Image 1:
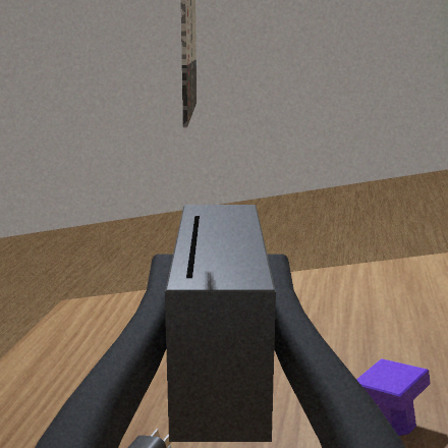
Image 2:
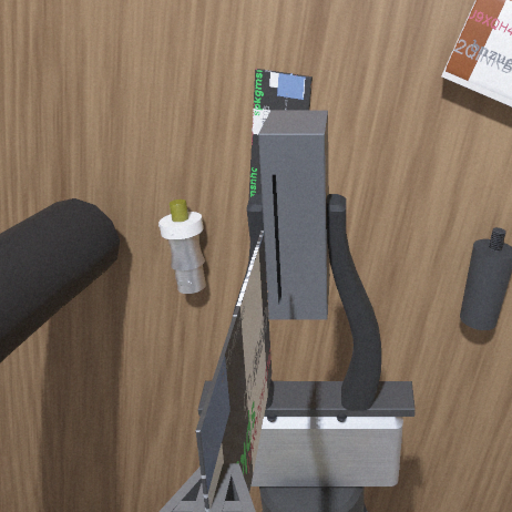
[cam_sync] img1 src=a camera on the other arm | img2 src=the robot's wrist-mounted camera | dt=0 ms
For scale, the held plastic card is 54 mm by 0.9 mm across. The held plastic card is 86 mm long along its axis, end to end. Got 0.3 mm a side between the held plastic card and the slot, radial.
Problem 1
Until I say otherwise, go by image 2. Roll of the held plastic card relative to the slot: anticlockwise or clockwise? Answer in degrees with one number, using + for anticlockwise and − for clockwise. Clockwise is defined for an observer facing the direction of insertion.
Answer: 0

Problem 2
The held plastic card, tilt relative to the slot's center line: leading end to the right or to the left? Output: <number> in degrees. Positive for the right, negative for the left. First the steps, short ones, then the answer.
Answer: Leading end at [266, 305]
50 mm back along its center line: [241, 411]
If it were straight, that would be at [241, 411]
The difference has a component of 0.0 px to the right
At about 4.0 px/mm, that's 0.0 / 4.0 = 0.0 mm
Its back end leans asin(0.0 / 50) = 0° that way
So: 0

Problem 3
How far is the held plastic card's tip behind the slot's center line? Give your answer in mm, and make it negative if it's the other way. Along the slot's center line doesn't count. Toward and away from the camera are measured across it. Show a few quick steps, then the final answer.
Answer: Image 2: leading end at [266, 305], slot at [277, 242]
Image 1: leading end at [191, 113], slot at [193, 242]
Let g be the gap along the axis, d the offset away from image 2's camera, and s the offset to the right in image 2
s ≈ 1.7 mm
In image 2 it looks 20.8 mm out along the axis: 0.45 g + 0.9 d - 0.01 s = 20.8
In image 1 it looks 30.3 mm out along the axis: 0.96 g - 0.28 d - 0.09 s = 30.3
Solving: g = 33.6 mm, d = 6.3 mm
So: 6.3

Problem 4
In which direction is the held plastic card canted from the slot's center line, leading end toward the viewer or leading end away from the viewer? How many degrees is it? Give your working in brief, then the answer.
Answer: Leading end at [266, 305]
50 mm back along its center line: [241, 411]
If it were straight, that would be at [241, 411]
The difference has a component of 0.0 px away from the viewer
At about 3.17 px/mm, that's 0.0 / 3.17 = 0.0 mm
Its back end leans asin(0.0 / 50) = 0° that way
So: 0 degrees
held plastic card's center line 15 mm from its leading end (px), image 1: [190, 46]
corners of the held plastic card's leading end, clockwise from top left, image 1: [193, 104], [196, 104], [187, 127], [183, 127]
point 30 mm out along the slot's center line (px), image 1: [192, 126]
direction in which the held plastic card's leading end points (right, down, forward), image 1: [0.00, 0.95, 0.30]
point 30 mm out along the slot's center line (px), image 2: [267, 281]
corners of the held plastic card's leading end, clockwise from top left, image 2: [261, 234], [264, 234], [271, 369], [269, 369]
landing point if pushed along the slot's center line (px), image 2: [278, 258]
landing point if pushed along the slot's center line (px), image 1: [192, 250]

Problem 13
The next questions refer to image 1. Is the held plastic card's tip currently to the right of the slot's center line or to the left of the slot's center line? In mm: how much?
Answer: 0.3 mm left

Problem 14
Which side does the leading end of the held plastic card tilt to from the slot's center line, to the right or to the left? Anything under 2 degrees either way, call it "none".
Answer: none
